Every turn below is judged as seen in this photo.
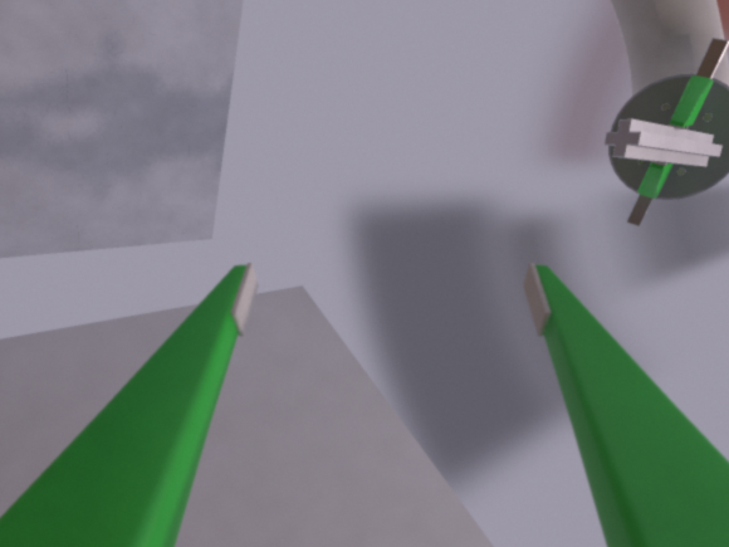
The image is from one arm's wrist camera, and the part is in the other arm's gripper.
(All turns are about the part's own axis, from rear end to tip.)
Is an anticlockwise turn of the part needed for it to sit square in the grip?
no
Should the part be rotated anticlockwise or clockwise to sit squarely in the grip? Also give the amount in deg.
15° clockwise
